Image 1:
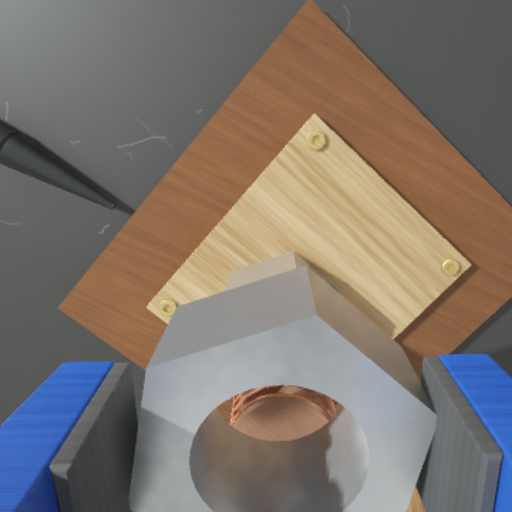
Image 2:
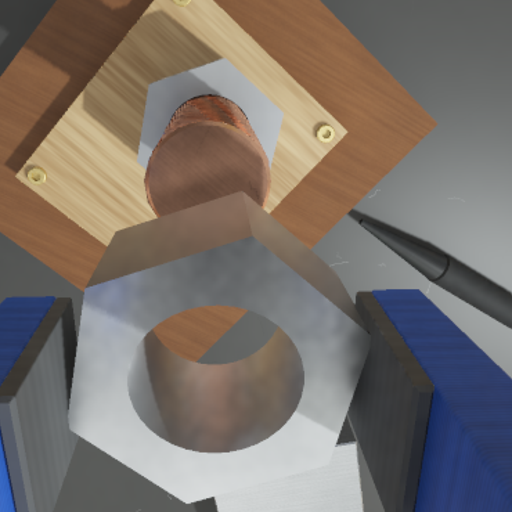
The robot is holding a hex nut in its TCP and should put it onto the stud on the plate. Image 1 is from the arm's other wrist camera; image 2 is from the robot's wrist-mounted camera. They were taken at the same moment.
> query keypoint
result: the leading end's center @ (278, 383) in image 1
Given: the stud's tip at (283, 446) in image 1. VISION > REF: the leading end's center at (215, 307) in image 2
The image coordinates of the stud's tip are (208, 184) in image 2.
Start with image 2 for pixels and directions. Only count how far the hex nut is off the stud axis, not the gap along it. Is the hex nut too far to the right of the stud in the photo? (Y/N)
Y

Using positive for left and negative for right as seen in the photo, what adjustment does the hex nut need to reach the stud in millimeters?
+1 mm

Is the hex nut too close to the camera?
No.
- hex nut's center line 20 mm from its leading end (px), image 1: (279, 461)
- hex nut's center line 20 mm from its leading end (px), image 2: (216, 381)
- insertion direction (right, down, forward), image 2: [-0.03, -0.31, 0.95]
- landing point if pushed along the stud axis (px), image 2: (214, 284)
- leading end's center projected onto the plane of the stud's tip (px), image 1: (278, 358)
